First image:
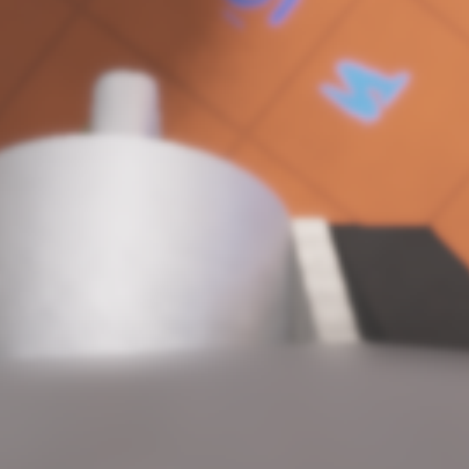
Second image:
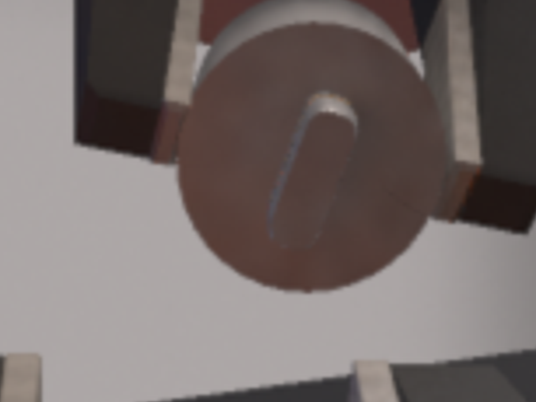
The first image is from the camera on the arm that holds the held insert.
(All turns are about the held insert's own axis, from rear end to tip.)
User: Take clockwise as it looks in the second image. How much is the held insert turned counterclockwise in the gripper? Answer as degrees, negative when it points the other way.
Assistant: -7

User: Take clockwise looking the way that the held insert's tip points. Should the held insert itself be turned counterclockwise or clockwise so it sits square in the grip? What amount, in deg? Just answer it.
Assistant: clockwise, 7°

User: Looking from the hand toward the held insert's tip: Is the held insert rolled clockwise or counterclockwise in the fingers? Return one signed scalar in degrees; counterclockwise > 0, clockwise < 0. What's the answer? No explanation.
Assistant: 7
